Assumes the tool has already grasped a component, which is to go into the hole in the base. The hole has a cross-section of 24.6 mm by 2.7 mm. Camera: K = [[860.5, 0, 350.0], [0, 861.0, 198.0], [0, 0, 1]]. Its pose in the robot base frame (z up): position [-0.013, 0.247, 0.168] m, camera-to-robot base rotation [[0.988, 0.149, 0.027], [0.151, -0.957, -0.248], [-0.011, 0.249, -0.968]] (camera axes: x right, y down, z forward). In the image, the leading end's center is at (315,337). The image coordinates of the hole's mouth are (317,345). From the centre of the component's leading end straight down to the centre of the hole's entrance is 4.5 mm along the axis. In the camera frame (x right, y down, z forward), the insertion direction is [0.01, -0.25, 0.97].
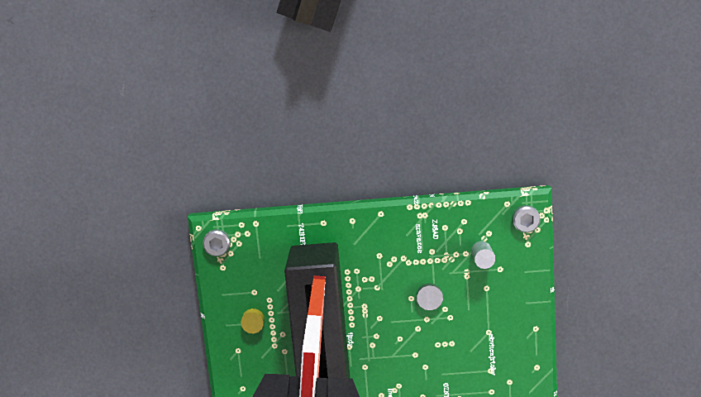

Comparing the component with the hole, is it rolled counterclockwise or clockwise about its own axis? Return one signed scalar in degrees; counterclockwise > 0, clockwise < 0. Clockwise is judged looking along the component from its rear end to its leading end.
-9

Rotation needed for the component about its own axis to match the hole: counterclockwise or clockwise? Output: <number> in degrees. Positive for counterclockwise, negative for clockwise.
9

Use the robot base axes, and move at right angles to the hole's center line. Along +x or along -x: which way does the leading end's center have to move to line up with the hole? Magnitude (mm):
+x, 1 mm

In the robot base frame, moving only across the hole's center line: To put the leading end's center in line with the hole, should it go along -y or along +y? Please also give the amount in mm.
-y, 4 mm

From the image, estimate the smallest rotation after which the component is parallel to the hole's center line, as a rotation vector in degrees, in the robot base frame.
[0, 0, 0]

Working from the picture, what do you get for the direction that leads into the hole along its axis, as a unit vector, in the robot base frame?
[0.00, 0.00, -1.00]

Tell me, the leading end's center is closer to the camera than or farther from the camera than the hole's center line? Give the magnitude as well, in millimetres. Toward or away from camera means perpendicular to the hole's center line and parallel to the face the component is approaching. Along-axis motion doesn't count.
closer, 4 mm

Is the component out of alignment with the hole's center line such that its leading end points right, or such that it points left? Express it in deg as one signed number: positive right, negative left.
0
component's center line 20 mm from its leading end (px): (309,388)
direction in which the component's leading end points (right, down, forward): [0.01, -0.25, 0.97]
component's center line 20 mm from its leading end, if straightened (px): (309,388)
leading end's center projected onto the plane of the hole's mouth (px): (316,327)
